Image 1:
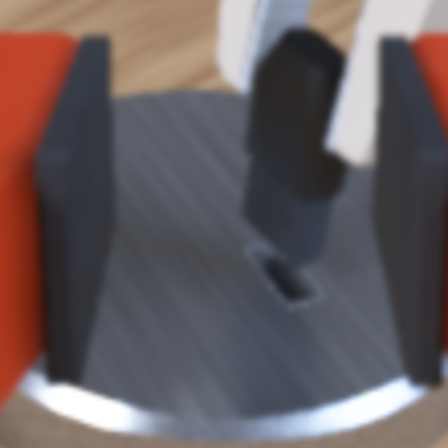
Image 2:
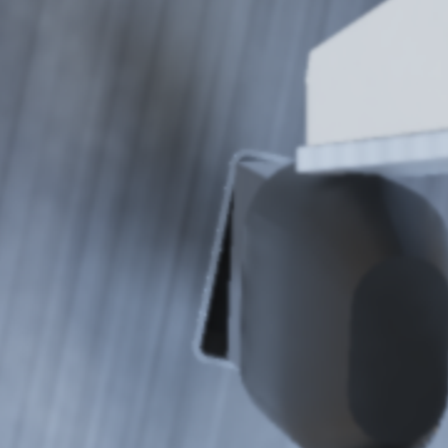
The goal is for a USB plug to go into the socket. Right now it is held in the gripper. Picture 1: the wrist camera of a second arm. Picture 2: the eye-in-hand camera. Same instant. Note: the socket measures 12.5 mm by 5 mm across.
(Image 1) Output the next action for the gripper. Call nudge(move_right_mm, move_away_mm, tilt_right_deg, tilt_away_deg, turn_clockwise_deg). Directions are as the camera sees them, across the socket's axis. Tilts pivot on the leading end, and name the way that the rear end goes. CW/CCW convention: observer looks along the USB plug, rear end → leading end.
nudge(0.7, 0.4, -3, 5, 11)
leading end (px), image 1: (281, 237)
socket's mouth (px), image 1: (283, 273)
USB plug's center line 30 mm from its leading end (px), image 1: (314, 48)
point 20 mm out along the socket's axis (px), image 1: (295, 146)
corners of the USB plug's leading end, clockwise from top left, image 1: (239, 216), (266, 205), (323, 259), (296, 271)
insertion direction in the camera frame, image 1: [-0.06, 0.83, 0.55]
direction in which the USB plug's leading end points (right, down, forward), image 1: [-0.12, 0.77, 0.63]
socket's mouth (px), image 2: (257, 262)
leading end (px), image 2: (267, 263)
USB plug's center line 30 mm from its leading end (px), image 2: (400, 350)
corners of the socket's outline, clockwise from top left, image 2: (239, 153), (317, 170), (276, 370), (197, 354)
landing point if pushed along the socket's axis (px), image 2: (244, 259)
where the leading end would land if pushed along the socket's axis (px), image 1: (277, 274)
